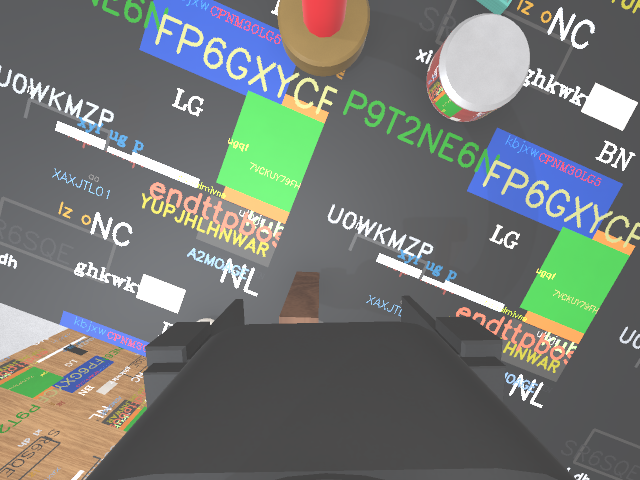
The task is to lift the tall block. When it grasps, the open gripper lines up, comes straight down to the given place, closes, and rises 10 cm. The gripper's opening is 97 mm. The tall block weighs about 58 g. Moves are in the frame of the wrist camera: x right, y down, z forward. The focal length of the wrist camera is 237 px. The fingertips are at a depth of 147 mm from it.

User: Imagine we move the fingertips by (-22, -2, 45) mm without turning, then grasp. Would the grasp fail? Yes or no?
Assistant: No

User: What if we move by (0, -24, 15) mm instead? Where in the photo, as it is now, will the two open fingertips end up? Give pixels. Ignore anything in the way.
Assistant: (251, 274) and (393, 271)

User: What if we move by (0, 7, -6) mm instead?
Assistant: (241, 331) and (404, 328)

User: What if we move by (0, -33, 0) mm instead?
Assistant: (244, 263) and (400, 259)

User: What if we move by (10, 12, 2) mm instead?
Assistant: (261, 334) and (415, 331)

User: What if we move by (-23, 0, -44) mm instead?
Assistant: (159, 349) and (381, 344)

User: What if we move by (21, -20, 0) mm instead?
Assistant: (278, 285) and (433, 282)

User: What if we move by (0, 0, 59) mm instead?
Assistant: (266, 295) and (377, 293)

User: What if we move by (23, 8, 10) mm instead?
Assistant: (283, 323) and (429, 321)
